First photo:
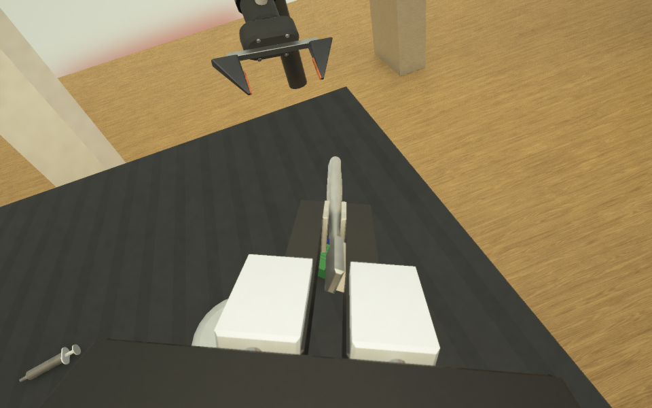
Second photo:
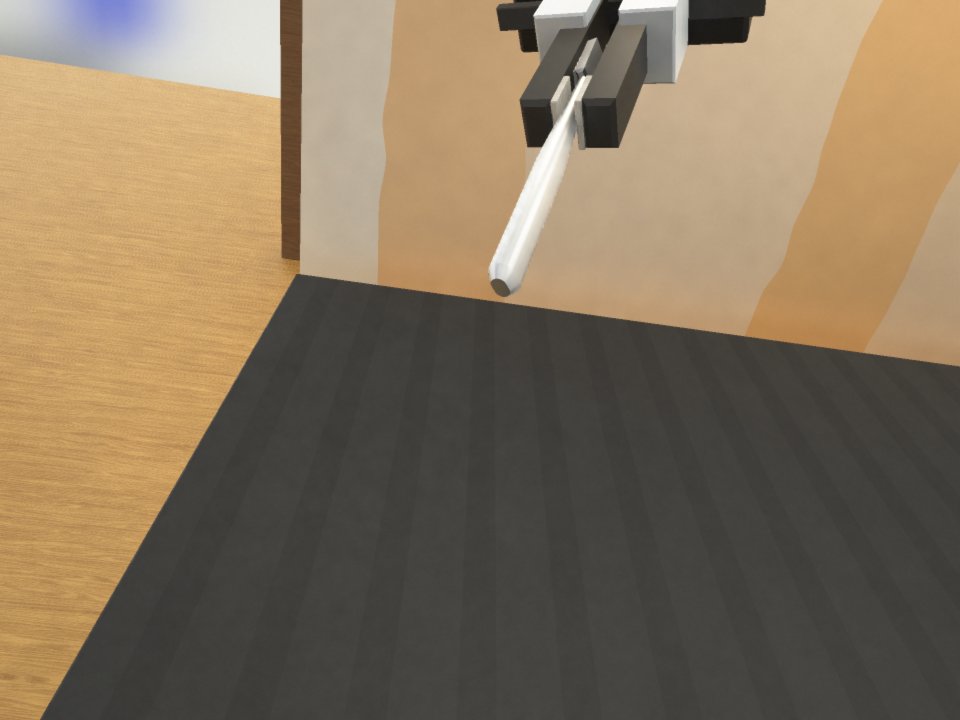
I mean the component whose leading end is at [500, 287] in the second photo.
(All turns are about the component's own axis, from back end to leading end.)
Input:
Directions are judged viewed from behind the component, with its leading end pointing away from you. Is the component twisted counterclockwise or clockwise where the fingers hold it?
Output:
clockwise
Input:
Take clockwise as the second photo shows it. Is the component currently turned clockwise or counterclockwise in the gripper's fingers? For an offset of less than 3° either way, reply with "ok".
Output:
counterclockwise
